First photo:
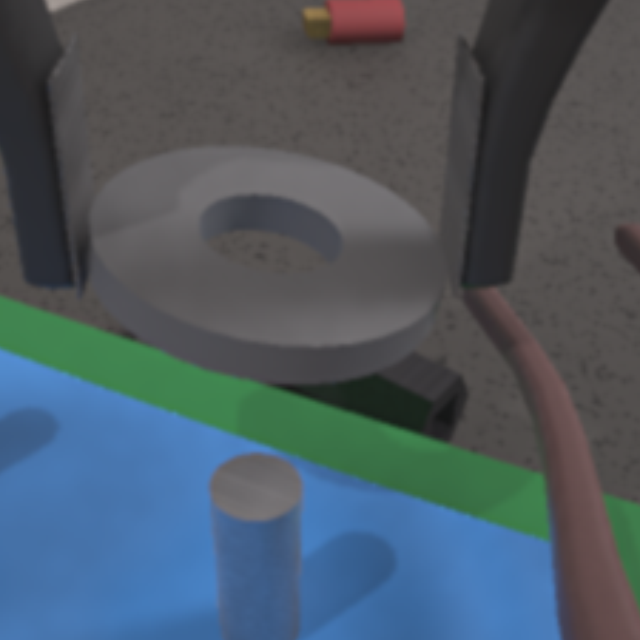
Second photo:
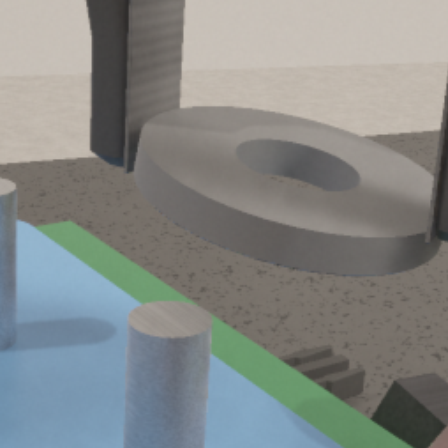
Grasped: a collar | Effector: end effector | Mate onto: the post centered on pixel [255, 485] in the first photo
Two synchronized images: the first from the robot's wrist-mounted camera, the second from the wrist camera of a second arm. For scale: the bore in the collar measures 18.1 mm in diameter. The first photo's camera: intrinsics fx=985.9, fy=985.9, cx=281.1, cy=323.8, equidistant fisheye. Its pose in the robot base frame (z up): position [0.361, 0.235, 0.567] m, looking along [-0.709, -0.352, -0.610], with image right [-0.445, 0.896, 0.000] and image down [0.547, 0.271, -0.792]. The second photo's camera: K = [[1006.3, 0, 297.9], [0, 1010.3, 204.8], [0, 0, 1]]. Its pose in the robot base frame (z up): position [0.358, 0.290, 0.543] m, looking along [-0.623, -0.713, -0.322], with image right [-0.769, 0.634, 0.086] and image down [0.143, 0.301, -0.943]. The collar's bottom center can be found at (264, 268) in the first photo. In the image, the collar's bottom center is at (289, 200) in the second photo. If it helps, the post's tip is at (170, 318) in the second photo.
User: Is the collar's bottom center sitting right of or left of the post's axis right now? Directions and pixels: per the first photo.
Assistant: right

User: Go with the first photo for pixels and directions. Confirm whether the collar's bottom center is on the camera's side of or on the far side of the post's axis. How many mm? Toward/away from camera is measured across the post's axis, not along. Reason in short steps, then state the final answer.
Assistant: The first photo: bottom at (264, 268), post at (255, 485)
The second photo: bottom at (289, 200), post at (170, 318)
Let g be the gap along the axis, d the offset away from the first photo's camera, and s the offset to the right in the first photo
s ≈ 1.4 mm
In the first photo it looks 27.1 mm out along the axis: 0.68 g + 0.73 d - 0.01 s = 27.1
In the second photo it looks 17.2 mm out along the axis: 0.9 g + 0.38 d - 0.2 s = 17.2
Solving: g = 6.2 mm, d = 31.4 mm
Answer: far side, 31.4 mm

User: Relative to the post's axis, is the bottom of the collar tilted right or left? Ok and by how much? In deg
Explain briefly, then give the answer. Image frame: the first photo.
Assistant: Bottom at (264, 268)
10 mm back along its center line: (276, 200)
If it were straight, that would be at (263, 200)
The difference has a component of 13.4 px right
At about 8.31 px/mm, that's 13.4 / 8.31 = 1.6 mm
Its back end leans asin(1.6 / 10) = 9° that way, so its bottom points left
Answer: left, 9°
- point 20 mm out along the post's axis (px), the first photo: (252, 337)
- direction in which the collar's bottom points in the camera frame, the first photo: [-0.16, 0.79, 0.59]
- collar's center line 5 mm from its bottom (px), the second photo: (297, 168)
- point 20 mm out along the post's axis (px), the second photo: (178, 154)
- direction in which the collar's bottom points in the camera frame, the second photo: [-0.23, 0.90, 0.37]
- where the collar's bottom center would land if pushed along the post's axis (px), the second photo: (285, 241)
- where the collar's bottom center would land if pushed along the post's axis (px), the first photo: (264, 308)
